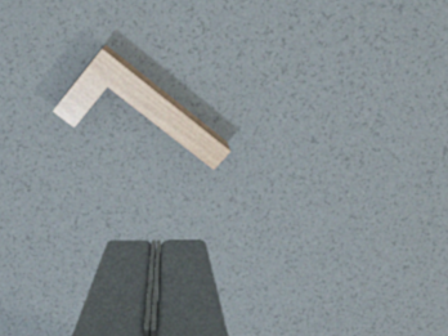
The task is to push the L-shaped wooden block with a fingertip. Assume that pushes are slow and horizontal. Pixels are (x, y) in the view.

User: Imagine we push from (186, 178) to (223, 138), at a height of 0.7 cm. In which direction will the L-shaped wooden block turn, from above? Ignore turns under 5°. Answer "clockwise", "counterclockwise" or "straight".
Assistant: counterclockwise
